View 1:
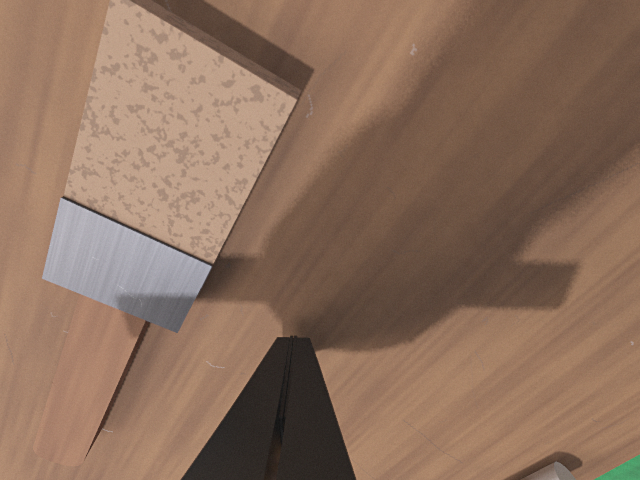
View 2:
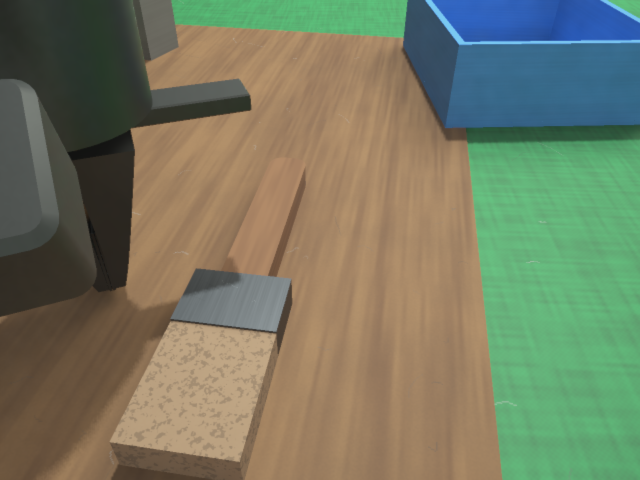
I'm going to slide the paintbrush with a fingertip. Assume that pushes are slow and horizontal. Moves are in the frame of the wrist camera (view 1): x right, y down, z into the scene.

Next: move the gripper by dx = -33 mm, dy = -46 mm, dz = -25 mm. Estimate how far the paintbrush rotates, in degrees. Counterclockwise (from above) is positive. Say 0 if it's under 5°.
20

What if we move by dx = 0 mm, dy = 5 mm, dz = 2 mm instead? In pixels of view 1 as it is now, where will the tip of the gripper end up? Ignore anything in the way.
(294, 363)

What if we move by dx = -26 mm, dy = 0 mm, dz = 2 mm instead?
(213, 348)
